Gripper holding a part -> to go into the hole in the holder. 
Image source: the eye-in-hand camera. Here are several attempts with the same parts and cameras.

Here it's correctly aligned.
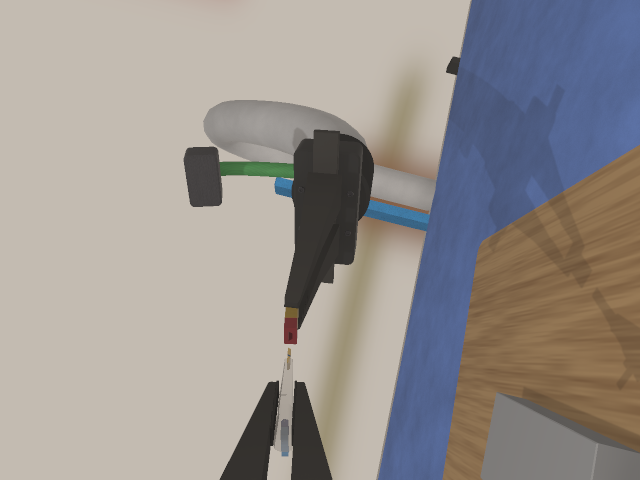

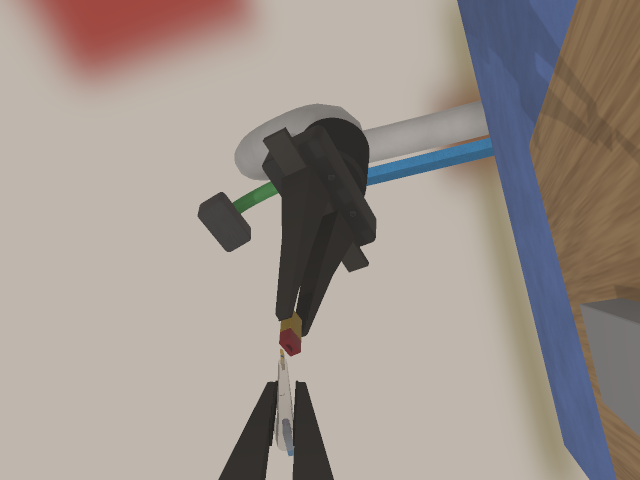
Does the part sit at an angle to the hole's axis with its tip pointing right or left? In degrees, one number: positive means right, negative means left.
-5

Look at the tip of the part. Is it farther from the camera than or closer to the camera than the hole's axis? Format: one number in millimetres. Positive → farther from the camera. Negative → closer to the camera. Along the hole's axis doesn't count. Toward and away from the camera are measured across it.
-2
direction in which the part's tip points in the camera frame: [-0.11, -0.50, 0.86]

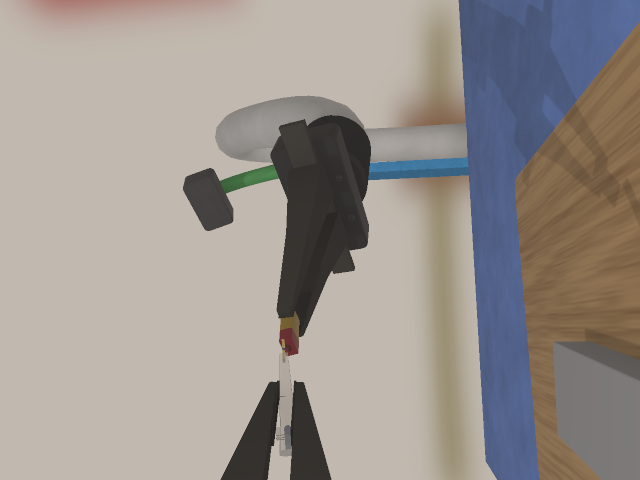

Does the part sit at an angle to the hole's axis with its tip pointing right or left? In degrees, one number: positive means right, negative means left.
-6

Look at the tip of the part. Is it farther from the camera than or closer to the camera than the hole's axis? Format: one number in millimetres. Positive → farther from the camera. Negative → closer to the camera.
-8
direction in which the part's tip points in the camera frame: [-0.10, -0.79, 0.60]

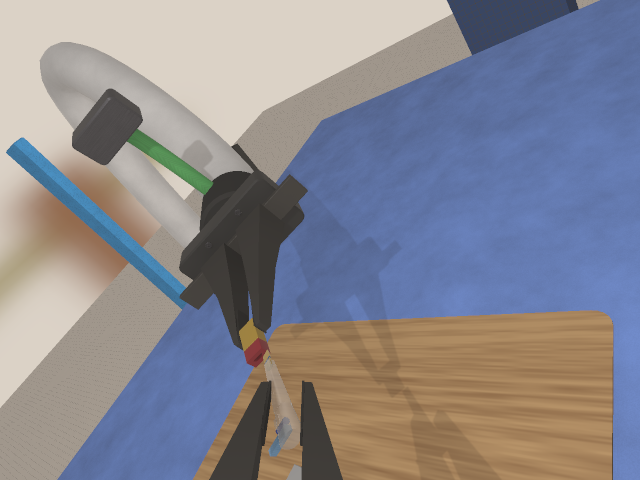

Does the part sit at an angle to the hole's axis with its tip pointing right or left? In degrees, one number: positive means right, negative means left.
0

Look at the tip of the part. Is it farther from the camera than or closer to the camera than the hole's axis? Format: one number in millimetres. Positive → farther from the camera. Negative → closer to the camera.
-4
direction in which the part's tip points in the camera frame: [-0.31, -0.48, 0.82]
